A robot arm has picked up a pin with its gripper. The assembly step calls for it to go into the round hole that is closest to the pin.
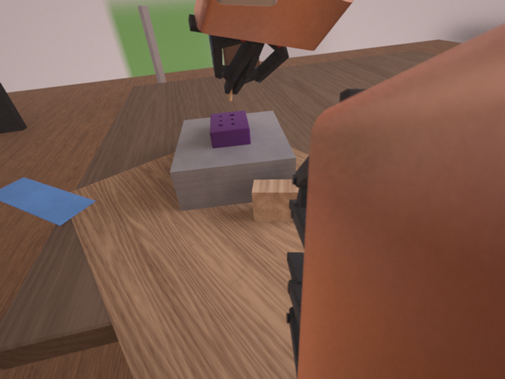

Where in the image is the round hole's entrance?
[232, 123]
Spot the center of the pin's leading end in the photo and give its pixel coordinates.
[230, 101]
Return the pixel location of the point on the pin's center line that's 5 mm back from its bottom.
[230, 96]
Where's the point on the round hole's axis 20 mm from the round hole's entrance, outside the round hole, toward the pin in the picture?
[230, 107]
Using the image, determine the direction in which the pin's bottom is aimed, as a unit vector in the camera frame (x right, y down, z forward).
[-0.09, 0.92, 0.38]
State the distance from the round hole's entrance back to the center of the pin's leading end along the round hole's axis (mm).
27.5
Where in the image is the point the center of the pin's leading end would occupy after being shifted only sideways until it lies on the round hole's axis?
[230, 101]
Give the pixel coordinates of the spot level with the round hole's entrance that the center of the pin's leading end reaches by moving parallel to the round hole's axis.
[232, 123]
